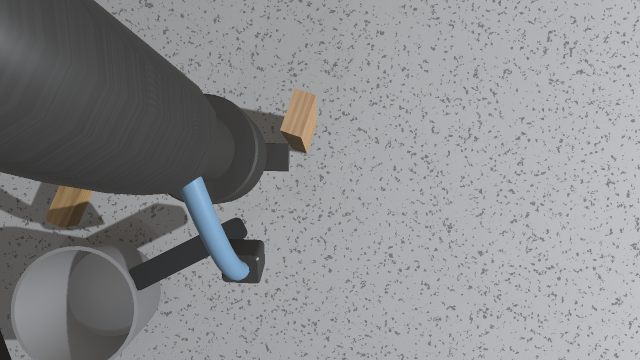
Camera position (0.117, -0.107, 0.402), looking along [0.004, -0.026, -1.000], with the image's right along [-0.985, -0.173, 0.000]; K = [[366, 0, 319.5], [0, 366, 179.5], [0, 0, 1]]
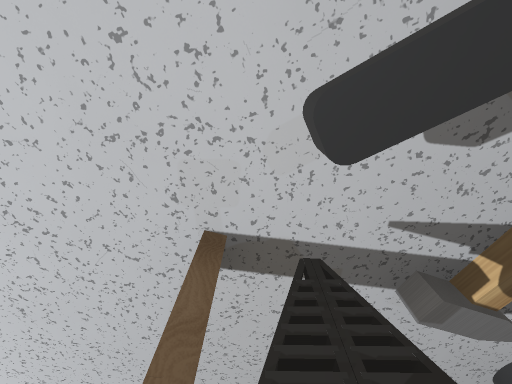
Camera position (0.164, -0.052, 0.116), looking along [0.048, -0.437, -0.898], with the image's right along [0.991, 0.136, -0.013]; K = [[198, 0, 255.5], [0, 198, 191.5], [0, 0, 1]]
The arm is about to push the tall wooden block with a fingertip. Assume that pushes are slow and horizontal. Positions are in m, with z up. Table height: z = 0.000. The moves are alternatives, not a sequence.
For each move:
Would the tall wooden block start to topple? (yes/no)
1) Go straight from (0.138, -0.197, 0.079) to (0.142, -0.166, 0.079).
yes
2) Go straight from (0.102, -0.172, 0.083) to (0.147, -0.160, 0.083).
yes
